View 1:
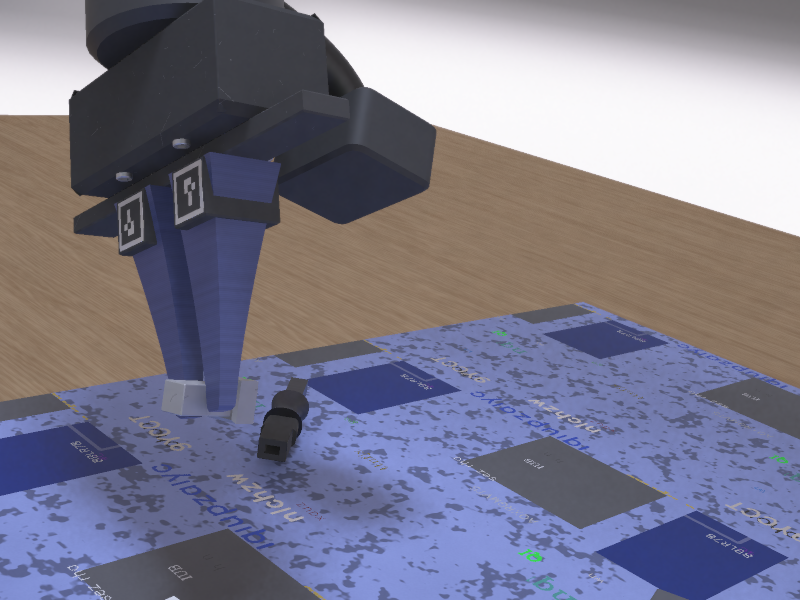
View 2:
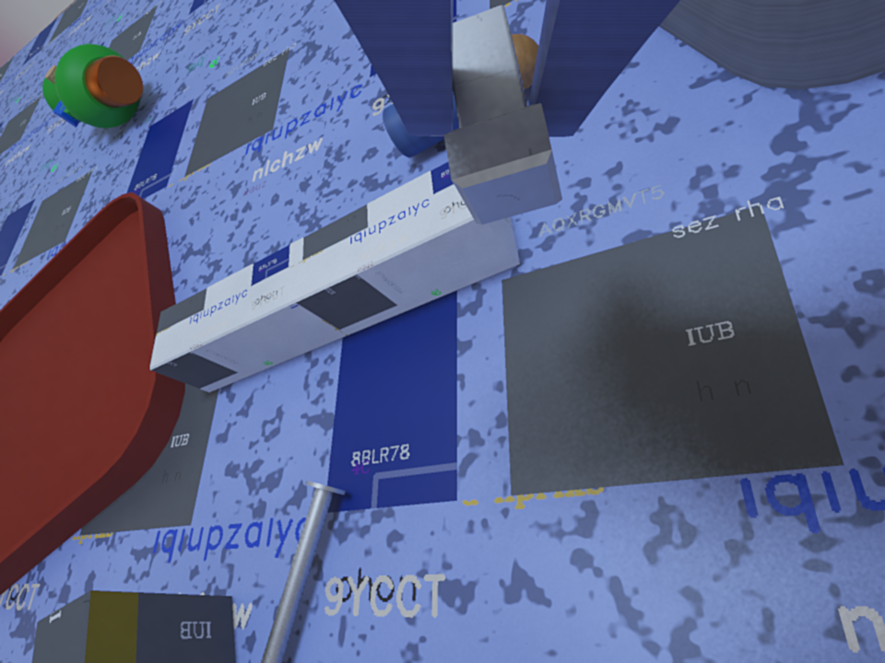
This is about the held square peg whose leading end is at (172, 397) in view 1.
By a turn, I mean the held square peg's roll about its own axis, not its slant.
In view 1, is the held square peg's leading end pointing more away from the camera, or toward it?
Toward

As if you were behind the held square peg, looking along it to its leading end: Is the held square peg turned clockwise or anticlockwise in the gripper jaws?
Anticlockwise
